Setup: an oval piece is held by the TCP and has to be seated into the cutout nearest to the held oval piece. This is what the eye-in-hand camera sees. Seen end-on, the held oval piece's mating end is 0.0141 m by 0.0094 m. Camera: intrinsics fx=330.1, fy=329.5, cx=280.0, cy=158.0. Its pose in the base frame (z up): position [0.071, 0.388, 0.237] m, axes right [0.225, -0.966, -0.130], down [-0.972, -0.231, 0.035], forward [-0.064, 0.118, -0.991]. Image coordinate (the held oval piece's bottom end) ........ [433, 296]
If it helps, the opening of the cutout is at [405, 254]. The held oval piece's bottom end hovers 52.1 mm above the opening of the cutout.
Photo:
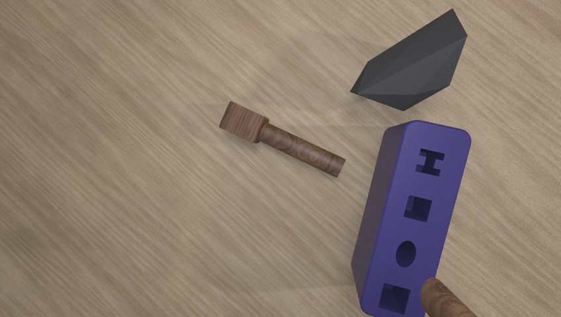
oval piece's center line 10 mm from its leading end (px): [445, 309]
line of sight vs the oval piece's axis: 31°
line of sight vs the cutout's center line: 22°
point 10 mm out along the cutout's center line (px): [410, 260]
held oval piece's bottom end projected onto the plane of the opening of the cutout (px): [400, 251]

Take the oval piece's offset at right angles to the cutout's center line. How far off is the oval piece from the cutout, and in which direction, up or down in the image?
1.1 mm up

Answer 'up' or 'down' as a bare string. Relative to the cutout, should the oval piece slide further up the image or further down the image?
down

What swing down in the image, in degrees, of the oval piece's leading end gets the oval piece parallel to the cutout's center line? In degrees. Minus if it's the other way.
0

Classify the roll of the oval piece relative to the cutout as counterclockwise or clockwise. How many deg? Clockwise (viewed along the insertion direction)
counterclockwise, 14°

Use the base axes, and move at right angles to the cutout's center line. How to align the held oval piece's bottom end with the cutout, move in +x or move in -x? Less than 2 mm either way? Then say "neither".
neither

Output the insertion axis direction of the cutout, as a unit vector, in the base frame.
[0.00, 0.00, -1.00]

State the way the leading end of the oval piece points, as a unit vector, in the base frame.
[-0.02, 0.07, -1.00]

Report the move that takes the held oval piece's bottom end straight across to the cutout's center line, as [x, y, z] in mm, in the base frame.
[-0.5, -2.9, 0.0]
